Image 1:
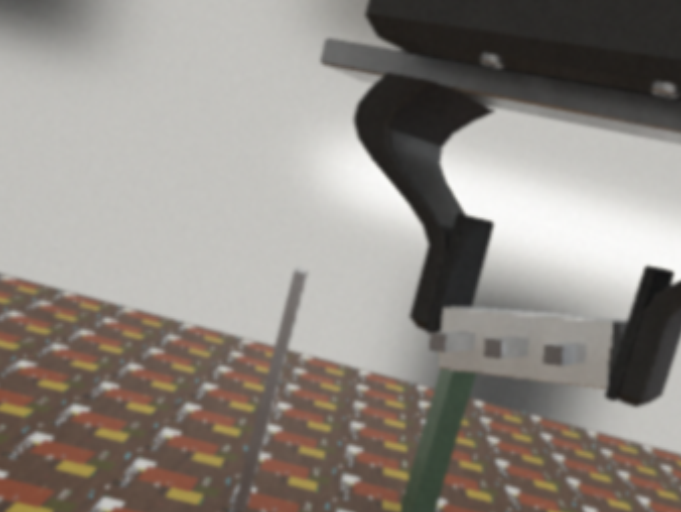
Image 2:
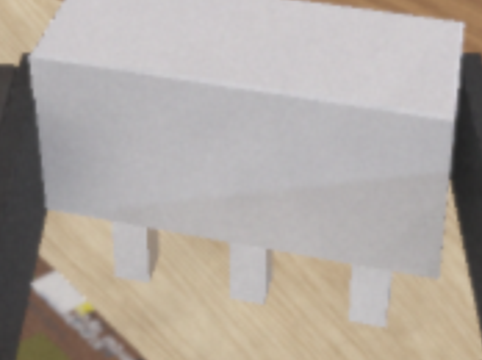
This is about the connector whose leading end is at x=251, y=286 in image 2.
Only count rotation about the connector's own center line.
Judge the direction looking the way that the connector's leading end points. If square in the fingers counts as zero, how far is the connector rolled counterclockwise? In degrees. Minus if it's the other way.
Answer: -13
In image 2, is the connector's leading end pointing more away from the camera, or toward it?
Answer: Away
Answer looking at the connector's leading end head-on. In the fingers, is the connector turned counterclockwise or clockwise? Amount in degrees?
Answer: Counterclockwise, 13°
